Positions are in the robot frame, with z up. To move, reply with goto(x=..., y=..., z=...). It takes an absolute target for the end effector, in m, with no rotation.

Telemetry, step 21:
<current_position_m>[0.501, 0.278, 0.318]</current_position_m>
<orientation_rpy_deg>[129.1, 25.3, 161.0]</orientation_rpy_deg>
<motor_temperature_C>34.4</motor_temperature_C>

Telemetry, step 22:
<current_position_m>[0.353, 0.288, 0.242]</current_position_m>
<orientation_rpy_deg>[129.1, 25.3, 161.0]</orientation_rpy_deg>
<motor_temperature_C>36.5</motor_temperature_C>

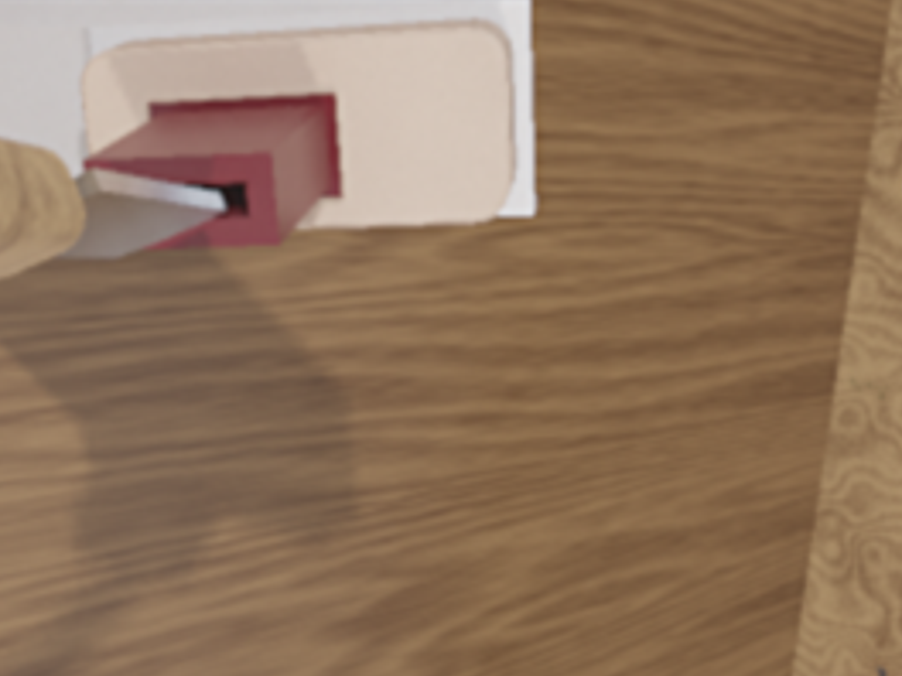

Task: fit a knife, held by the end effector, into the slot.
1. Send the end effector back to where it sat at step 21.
goto(x=0.501, y=0.278, z=0.318)
